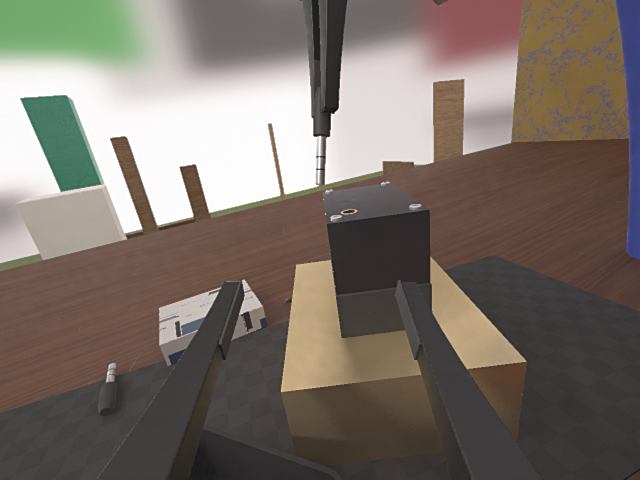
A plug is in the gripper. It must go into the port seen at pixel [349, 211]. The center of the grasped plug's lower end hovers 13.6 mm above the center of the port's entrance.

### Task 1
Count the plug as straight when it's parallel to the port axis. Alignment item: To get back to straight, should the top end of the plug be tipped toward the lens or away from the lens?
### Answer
The top end should be tipped 15° toward the lens.
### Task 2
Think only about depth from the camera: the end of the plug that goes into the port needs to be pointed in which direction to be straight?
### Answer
Away from the camera
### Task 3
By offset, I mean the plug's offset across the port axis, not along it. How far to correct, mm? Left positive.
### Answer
-15.3 mm
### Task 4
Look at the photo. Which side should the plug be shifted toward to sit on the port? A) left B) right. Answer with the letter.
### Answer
B
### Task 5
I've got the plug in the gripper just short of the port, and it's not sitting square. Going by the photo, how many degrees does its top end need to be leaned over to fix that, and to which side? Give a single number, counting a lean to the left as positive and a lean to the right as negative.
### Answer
9°
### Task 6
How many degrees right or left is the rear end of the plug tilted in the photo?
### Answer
9° right.
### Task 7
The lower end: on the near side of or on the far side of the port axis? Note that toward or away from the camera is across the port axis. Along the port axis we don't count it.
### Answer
far side
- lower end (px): (319, 185)
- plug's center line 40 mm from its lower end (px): (322, 119)
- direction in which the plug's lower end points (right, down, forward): [-0.03, 0.99, 0.10]
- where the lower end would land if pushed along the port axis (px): (322, 206)
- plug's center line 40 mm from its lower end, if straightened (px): (310, 117)
